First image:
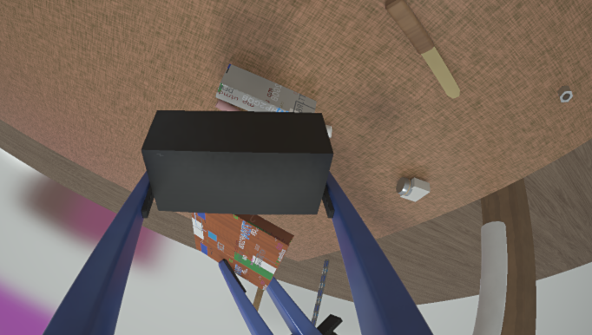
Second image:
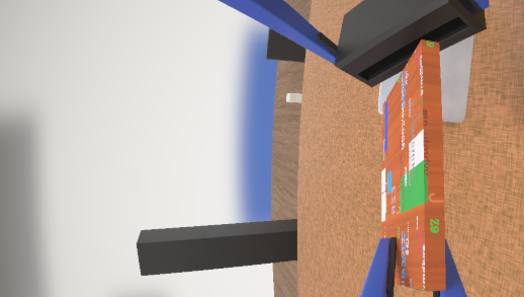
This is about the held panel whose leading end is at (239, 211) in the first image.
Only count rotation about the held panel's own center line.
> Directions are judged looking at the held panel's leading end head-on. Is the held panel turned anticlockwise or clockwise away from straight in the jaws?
anticlockwise
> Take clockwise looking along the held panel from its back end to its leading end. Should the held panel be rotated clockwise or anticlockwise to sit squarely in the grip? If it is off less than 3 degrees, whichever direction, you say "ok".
anticlockwise
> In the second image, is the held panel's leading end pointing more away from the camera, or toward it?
away
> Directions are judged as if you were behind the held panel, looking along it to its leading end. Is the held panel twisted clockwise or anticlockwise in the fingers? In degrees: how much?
17 degrees clockwise
